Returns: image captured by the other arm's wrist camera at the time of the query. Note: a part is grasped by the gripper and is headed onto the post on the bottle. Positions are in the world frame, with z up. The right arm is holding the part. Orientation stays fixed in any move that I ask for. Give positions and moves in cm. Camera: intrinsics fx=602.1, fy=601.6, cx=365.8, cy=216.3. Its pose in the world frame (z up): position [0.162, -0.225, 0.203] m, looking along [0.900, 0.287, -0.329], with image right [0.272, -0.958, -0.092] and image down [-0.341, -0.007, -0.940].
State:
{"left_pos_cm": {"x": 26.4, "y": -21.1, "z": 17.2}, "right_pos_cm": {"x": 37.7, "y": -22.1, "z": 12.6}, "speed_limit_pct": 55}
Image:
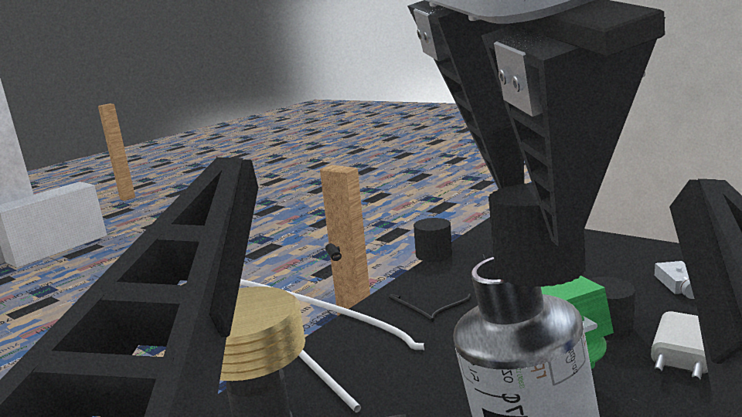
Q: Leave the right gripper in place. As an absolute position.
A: {"x": 37.7, "y": -22.1, "z": 12.6}

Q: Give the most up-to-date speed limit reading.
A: 55%

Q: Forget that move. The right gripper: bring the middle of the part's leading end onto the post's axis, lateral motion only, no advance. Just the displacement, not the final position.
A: {"x": 1.0, "y": 1.5, "z": -0.2}
